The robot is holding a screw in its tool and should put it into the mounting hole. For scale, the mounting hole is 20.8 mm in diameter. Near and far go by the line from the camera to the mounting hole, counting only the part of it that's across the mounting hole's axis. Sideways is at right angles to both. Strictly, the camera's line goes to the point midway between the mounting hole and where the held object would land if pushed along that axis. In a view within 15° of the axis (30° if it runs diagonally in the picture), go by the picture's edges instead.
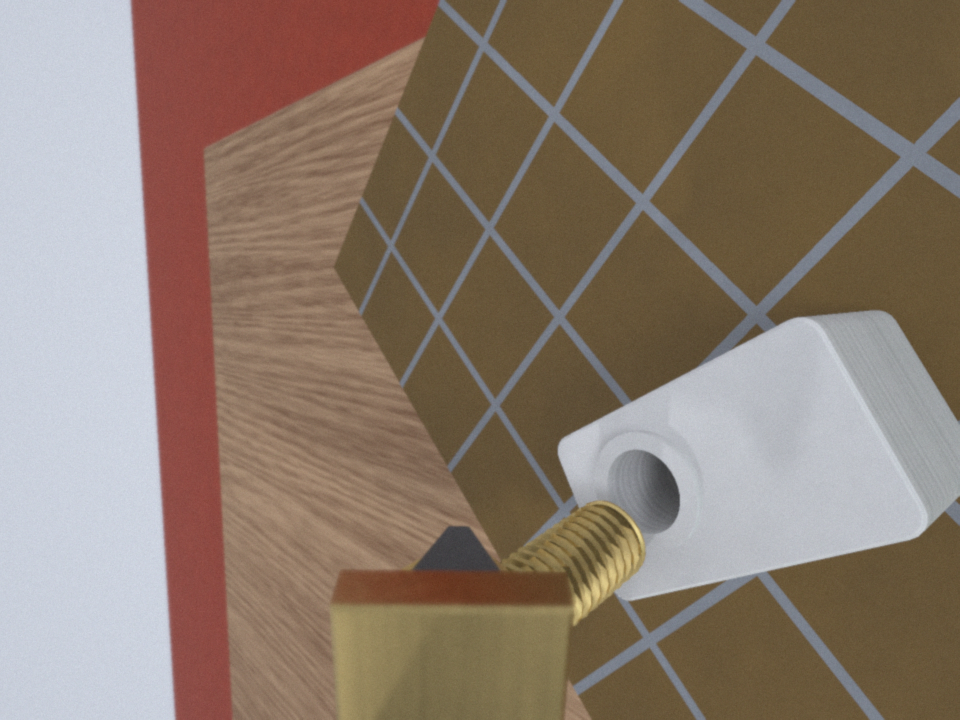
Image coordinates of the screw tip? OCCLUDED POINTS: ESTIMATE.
(612, 536)
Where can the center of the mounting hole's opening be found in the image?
(641, 491)
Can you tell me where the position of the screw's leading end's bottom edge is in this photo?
(632, 569)
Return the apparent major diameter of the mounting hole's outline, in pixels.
89
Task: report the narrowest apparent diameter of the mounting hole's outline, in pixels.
67
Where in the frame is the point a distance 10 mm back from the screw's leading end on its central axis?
(588, 554)
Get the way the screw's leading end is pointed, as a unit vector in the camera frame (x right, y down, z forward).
[0.71, -0.24, 0.66]
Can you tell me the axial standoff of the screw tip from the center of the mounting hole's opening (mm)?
4.9
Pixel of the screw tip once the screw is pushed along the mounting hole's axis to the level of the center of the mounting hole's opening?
(624, 530)
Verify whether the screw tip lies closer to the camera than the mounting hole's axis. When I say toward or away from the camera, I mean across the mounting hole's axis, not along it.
No
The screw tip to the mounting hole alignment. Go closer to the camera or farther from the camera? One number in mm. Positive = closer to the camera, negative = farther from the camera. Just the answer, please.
10.3
